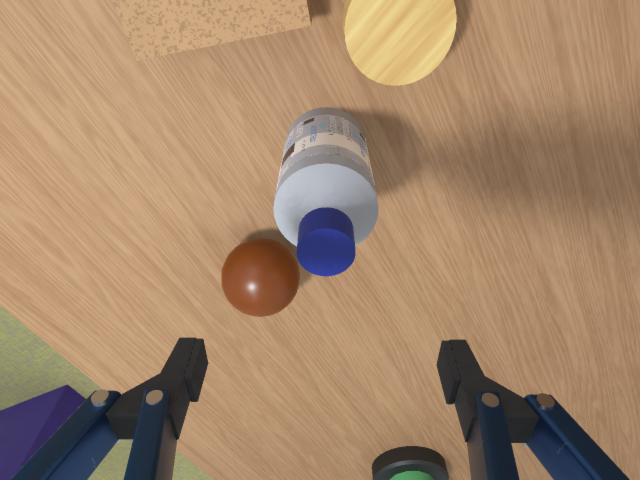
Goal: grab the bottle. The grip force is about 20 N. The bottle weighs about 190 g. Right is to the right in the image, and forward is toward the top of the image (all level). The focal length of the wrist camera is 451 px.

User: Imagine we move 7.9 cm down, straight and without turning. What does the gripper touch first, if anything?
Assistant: Nothing

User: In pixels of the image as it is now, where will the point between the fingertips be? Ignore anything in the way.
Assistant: (323, 223)

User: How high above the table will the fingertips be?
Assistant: 11.8 cm

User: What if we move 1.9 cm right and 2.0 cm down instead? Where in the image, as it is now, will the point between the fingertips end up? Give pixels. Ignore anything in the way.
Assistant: (375, 310)

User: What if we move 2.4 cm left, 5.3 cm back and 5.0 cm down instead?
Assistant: (273, 347)

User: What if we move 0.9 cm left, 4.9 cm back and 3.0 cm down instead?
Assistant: (302, 374)
